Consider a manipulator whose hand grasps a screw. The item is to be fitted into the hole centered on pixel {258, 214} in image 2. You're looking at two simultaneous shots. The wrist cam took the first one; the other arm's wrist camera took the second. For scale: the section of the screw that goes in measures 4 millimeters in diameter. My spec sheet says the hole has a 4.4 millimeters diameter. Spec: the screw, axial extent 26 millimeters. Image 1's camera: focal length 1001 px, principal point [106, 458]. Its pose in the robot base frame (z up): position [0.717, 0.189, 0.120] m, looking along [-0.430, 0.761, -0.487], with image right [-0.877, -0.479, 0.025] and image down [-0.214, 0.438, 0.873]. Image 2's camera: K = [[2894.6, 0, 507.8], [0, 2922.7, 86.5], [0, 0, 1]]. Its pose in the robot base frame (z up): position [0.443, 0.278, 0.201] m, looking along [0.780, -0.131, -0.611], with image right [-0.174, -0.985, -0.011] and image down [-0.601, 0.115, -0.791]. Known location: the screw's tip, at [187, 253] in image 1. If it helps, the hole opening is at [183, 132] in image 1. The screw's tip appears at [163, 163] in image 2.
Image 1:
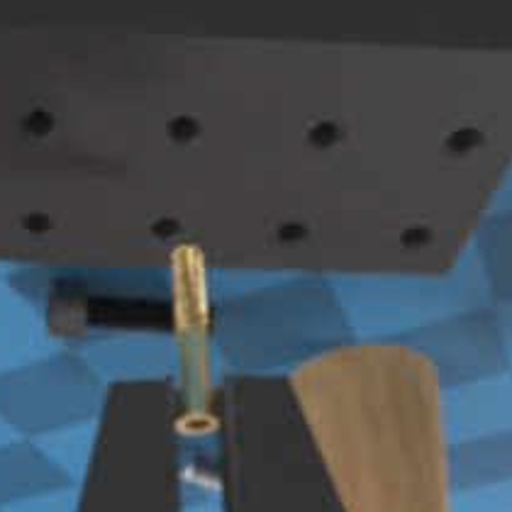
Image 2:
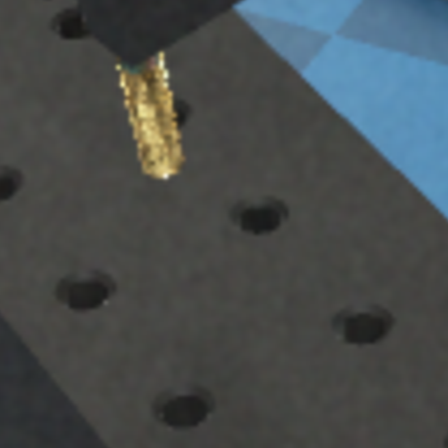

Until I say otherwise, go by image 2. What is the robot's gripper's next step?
Tilt the screw's tail end 5° right and 3° away from the camera, pivoting on its tip. Move the screw 8.5 mm right and 5.6 mm away from the camera. Then slide it straight in.
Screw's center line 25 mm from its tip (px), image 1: [197, 420]
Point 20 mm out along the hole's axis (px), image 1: [193, 249]
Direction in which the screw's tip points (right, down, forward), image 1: [-0.02, -0.92, 0.39]
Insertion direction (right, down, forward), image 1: [-0.03, -0.87, 0.49]
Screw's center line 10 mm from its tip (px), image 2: [144, 82]
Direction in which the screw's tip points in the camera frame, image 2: [0.10, 0.75, 0.65]
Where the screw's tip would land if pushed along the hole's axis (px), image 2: [174, 260]
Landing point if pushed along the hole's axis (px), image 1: [181, 188]

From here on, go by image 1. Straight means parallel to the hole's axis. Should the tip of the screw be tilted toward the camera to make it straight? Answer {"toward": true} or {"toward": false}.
{"toward": false}
